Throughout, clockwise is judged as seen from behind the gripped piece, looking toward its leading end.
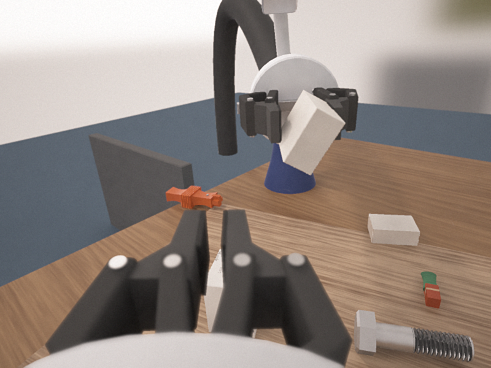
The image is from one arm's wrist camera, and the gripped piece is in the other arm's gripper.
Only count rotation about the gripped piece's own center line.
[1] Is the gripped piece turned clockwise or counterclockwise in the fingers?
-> counterclockwise
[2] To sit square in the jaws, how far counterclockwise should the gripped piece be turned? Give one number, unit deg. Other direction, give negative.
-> -30.4
